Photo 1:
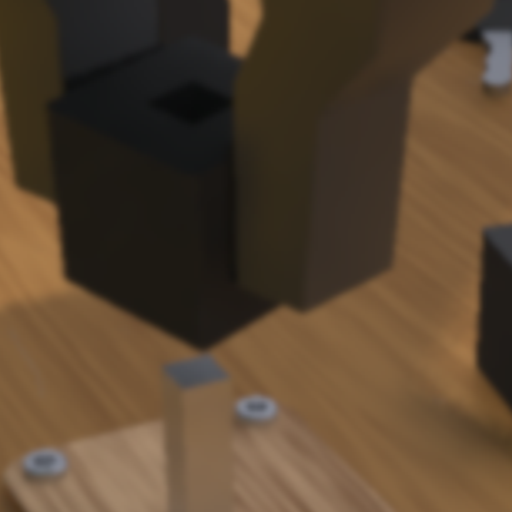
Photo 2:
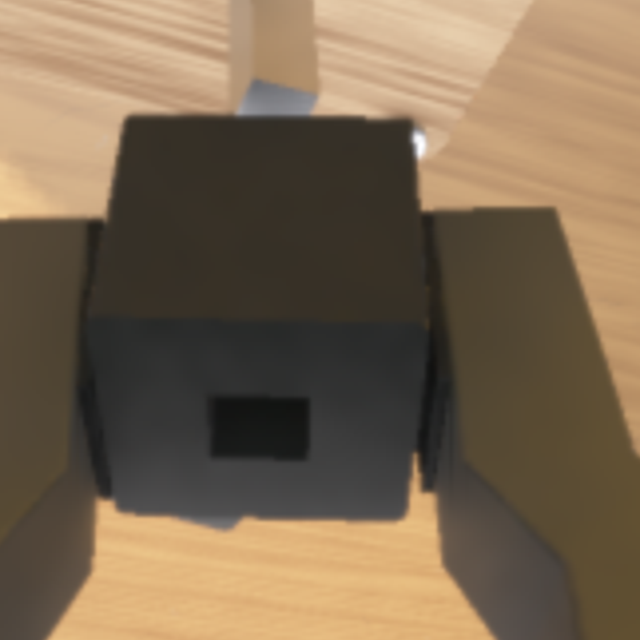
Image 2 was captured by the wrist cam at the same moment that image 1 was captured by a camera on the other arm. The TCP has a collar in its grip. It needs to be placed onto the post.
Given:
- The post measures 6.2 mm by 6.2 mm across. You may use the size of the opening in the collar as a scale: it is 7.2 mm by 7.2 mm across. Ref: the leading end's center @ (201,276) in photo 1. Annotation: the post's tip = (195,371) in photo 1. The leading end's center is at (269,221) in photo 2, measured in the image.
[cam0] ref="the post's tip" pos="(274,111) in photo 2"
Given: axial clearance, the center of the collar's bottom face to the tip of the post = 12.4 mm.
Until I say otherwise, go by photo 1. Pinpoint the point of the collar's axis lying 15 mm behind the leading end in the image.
(195,158)
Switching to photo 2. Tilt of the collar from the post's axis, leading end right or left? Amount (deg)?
3° right
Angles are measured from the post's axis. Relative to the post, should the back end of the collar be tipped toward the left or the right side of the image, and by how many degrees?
Toward the right side, 3 degrees
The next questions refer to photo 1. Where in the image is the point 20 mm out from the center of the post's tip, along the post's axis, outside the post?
(190,215)
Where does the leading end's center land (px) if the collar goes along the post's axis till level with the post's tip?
(204,371)
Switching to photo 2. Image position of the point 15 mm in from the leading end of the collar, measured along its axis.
(262,358)
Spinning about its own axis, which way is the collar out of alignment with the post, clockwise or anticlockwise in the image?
It's out anticlockwise.
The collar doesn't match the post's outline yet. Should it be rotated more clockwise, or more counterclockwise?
It should be rotated more clockwise.
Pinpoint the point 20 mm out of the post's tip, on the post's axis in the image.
(280,285)
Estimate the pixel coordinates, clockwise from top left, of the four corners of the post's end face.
(252,77), (320,95), (294,144), (229,128)
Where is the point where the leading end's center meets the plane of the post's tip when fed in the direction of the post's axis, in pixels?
(266,118)
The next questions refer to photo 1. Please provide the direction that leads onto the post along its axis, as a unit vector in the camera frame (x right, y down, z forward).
[-0.04, 0.81, 0.58]
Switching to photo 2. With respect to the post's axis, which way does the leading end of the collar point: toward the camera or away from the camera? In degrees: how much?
4° away
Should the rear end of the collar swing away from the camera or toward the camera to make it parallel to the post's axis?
away
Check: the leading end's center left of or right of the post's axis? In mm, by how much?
1 mm left
